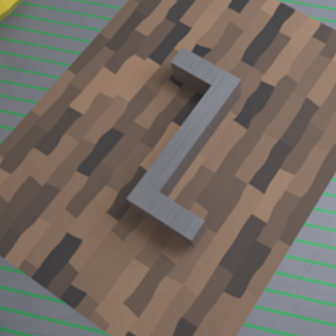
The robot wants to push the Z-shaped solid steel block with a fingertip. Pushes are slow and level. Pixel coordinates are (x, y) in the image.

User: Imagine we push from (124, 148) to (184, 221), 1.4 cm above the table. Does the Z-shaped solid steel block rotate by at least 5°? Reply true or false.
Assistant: true
